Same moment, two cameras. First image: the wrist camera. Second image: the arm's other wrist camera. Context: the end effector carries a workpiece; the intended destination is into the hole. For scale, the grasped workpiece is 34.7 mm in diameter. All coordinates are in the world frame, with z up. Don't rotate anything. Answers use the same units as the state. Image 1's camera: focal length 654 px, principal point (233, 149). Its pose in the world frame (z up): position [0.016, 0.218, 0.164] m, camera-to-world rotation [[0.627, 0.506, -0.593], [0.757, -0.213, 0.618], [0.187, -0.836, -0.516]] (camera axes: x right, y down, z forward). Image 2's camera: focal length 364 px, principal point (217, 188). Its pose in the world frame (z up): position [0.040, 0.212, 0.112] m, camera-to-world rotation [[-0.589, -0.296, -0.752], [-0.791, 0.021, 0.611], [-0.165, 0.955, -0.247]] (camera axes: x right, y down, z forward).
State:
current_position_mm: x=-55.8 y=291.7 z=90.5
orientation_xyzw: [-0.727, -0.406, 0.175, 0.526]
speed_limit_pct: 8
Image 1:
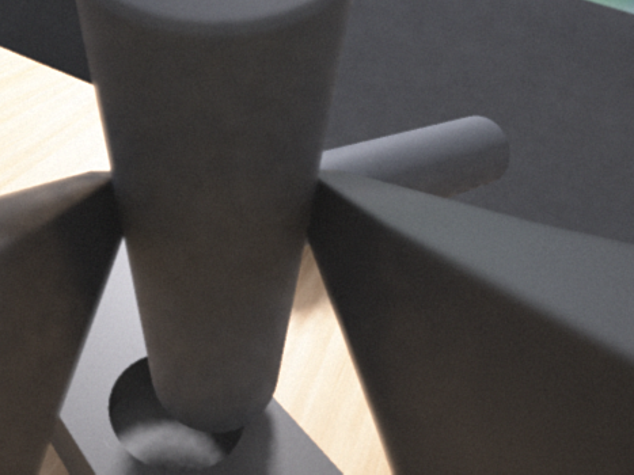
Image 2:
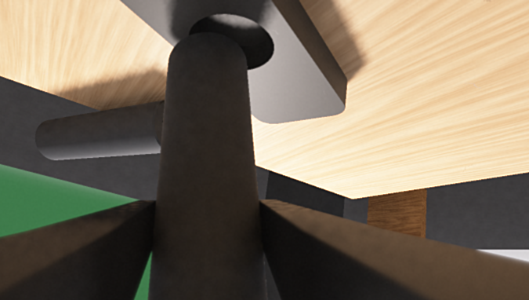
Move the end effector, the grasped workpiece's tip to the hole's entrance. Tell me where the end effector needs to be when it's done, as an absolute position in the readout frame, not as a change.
x=-54.2 y=279.0 z=84.3
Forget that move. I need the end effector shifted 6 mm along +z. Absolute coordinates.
x=-55.8 y=291.7 z=96.5
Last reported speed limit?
8%
